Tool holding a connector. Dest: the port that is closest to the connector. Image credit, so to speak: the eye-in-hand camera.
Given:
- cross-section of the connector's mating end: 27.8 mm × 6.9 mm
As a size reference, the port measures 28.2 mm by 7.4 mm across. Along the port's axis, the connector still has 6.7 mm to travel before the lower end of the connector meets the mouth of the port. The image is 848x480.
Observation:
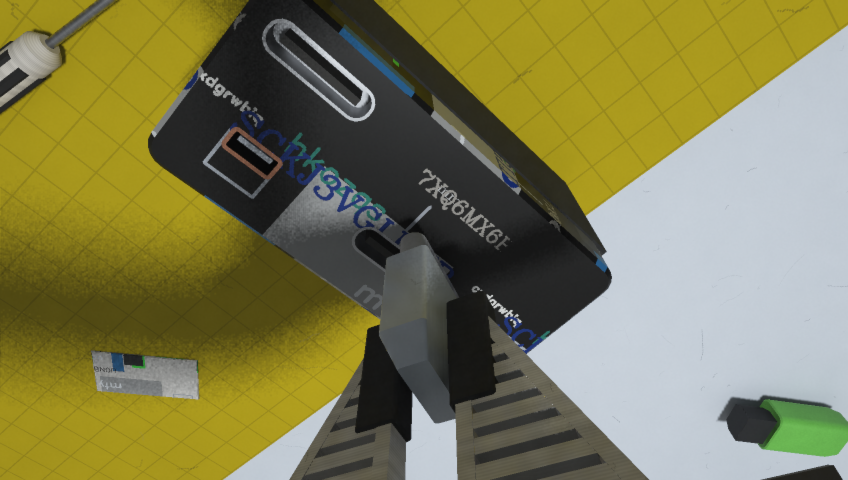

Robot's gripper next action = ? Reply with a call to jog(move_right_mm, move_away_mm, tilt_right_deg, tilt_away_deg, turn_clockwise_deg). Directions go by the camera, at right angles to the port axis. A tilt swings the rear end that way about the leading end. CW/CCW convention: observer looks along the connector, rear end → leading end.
jog(-8.8, 1.2, 2, -6, -23)
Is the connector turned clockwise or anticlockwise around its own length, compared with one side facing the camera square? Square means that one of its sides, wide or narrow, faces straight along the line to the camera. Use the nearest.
anticlockwise
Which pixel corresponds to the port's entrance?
(398, 263)
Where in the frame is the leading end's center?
(431, 272)
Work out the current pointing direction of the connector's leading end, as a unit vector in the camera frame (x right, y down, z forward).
[0.00, -0.58, 0.82]
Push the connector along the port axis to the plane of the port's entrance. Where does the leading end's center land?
(430, 259)
